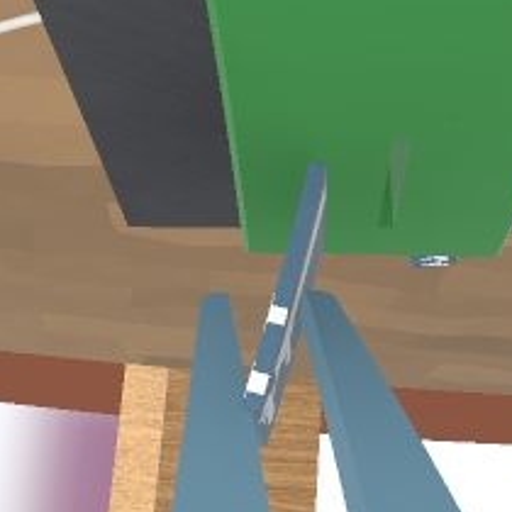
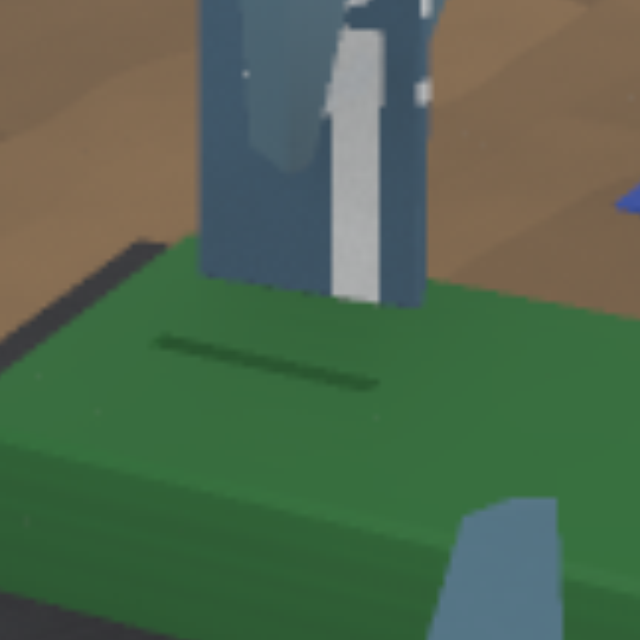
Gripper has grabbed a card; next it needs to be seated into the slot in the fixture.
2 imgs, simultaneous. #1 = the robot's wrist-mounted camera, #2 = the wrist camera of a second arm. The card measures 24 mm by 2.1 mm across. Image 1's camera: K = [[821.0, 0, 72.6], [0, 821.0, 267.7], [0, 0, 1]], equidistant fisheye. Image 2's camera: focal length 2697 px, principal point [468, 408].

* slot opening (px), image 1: [393, 187]
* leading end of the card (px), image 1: [318, 205]
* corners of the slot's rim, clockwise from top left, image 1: [393, 139], [412, 140], [393, 227], [377, 227]
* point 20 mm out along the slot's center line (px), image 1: [398, 326]
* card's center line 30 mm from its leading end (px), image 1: [259, 414]
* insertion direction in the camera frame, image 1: [0.13, -0.92, 0.38]
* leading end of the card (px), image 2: [310, 290]
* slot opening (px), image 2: [262, 362]
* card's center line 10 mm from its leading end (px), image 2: [310, 189]
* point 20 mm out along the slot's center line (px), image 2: [241, 168]
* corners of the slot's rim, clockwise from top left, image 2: [147, 345], [161, 334], [381, 380], [368, 392]
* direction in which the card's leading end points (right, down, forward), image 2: [-0.02, 0.96, 0.29]
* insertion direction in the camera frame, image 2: [0.05, 0.87, 0.49]
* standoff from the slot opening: 2 mm
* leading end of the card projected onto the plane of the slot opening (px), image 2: [312, 312]
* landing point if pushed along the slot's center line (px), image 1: [318, 189]
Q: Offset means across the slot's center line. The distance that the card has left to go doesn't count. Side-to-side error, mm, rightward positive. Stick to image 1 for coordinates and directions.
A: -11 mm
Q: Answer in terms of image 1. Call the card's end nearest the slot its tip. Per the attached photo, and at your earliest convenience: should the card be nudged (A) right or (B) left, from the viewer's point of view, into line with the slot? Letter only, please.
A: A
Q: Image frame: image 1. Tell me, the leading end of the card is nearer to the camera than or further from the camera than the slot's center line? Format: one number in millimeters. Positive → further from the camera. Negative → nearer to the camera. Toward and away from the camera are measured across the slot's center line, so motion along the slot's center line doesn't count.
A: 0
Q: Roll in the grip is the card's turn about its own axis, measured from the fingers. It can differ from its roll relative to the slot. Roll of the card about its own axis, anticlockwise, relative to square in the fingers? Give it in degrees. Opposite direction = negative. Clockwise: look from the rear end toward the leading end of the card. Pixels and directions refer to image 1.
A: 15
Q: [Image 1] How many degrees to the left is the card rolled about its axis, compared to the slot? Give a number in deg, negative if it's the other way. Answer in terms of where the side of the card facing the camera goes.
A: 1
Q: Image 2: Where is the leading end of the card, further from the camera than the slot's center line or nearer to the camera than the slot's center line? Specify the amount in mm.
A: further, 9 mm
